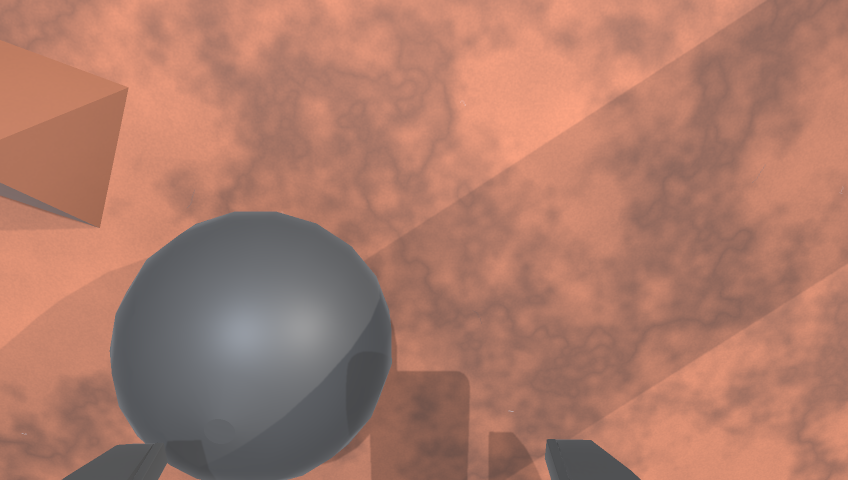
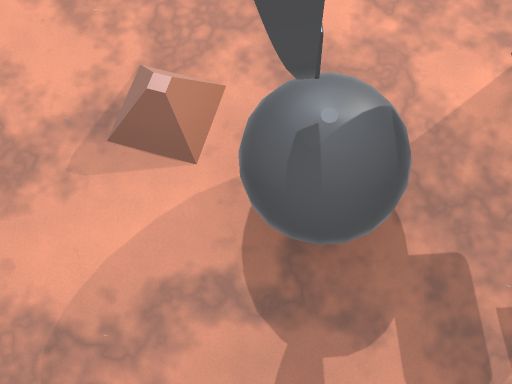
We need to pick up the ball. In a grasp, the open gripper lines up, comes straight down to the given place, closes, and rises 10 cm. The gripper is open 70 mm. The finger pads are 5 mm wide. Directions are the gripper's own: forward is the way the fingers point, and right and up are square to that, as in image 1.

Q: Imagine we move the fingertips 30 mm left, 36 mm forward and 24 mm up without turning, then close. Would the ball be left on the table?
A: Yes.
